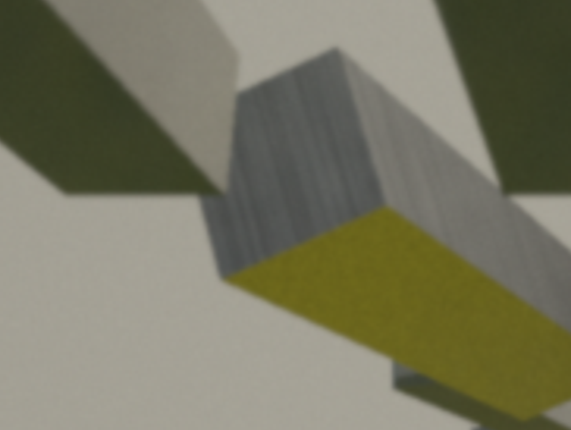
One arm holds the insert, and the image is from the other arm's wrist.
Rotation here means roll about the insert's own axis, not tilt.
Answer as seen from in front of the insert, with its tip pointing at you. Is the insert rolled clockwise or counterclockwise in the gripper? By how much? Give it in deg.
15° counterclockwise

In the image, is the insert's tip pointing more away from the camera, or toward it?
Toward
